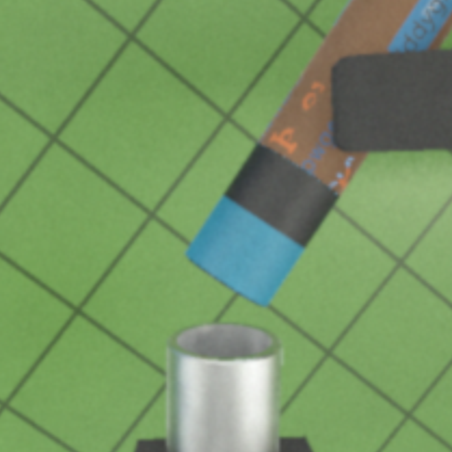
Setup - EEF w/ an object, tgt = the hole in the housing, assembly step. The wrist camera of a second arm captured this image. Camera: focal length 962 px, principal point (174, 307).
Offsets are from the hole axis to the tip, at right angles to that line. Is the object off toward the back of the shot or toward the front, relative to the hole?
Toward the front
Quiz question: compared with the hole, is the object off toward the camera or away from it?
Toward it
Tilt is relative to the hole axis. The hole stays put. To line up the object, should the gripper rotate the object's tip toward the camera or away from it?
Rotate the tip 12° away from the camera.
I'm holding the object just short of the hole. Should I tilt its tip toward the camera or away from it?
Away from the camera.
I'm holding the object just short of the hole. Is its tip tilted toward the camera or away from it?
Toward the camera.
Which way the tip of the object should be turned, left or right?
It should be turned to the right.
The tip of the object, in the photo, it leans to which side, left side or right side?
left
